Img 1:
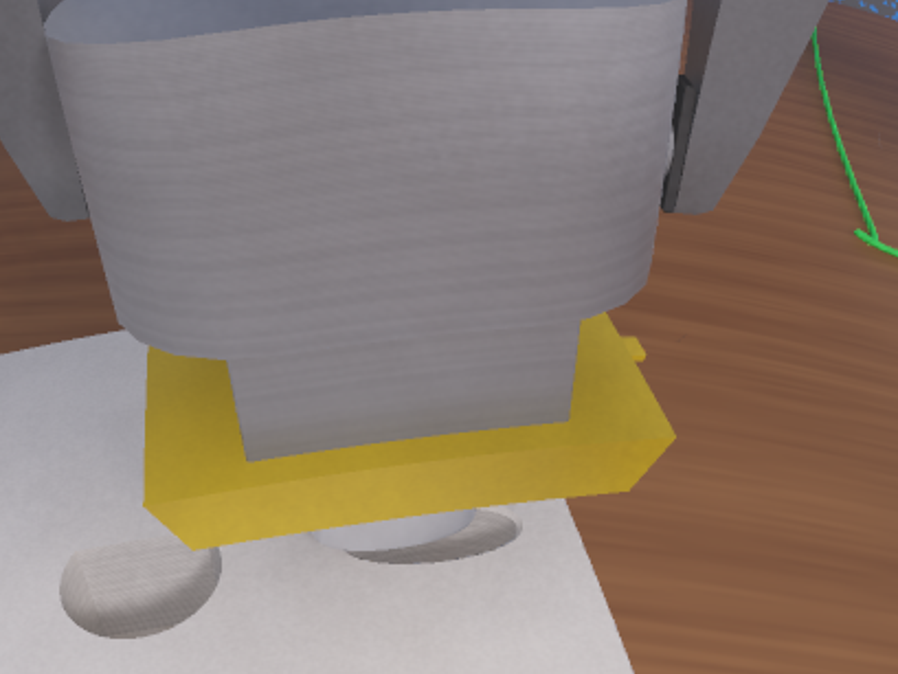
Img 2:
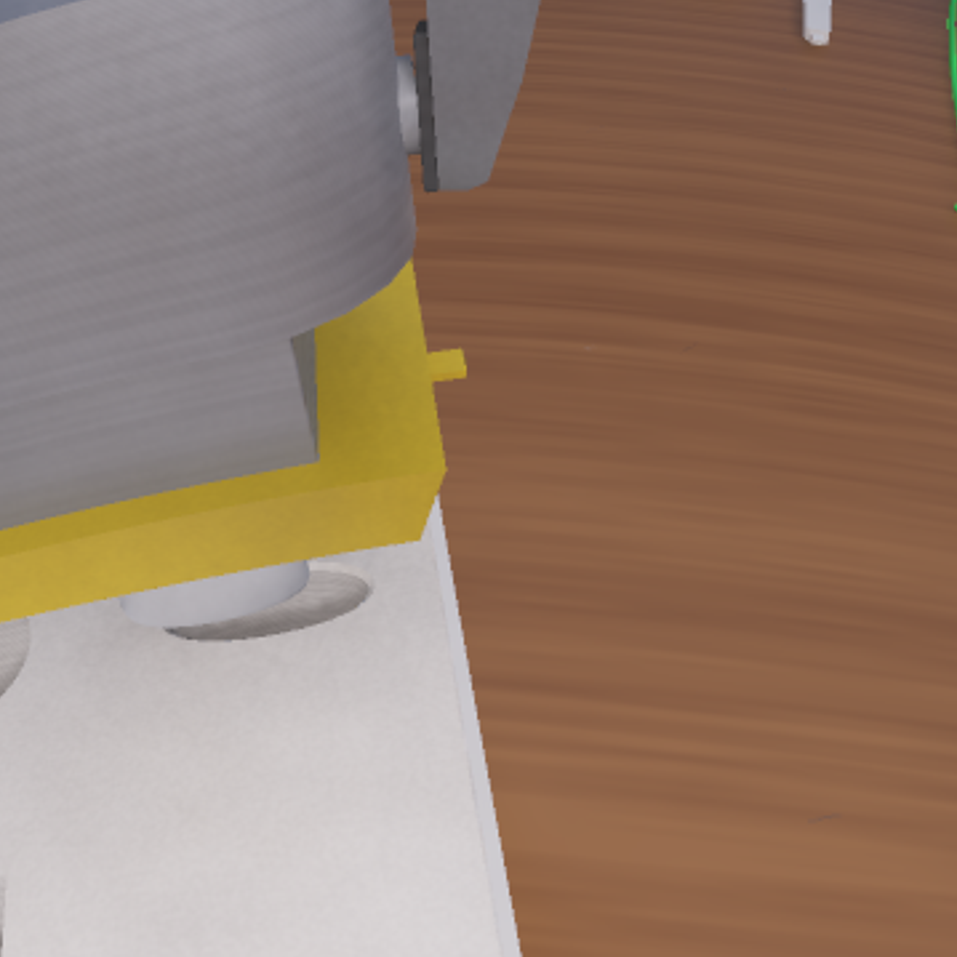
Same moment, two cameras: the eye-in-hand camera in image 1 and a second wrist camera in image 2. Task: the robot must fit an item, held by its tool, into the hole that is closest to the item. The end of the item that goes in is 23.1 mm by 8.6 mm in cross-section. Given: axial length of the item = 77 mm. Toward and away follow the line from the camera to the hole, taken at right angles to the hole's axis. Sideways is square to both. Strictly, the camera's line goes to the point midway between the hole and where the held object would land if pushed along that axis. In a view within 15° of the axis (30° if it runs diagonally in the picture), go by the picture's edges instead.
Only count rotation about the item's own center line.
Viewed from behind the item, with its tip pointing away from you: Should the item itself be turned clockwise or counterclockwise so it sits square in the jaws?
clockwise
